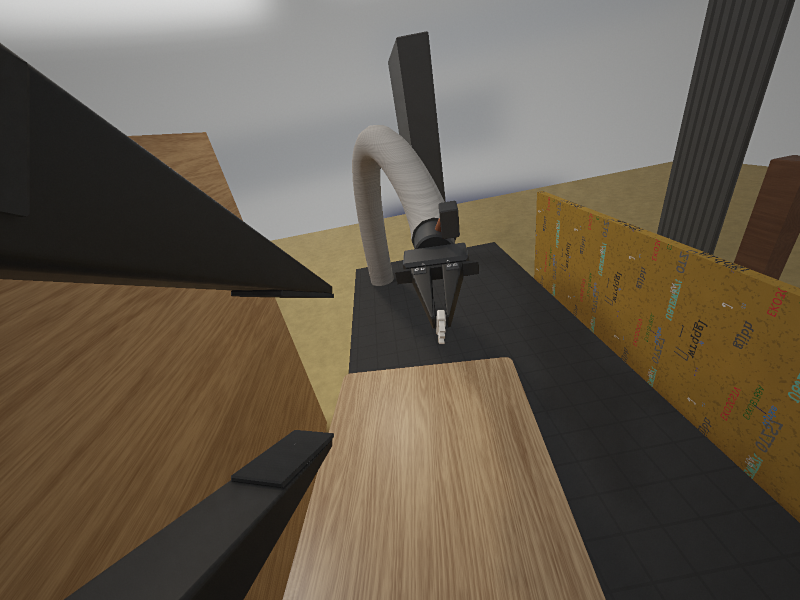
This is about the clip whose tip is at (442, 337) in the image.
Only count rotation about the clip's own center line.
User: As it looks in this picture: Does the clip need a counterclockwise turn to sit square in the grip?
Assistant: yes

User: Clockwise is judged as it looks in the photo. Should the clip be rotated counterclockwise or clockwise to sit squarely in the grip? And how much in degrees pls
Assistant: 10 degrees counterclockwise
